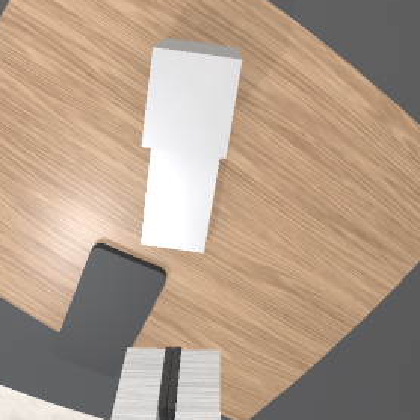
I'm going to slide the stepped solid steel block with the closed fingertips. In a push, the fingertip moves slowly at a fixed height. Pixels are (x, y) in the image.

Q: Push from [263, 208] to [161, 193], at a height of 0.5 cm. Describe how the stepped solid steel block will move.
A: It slides, and turns clockwise by about 30° (seen from above).
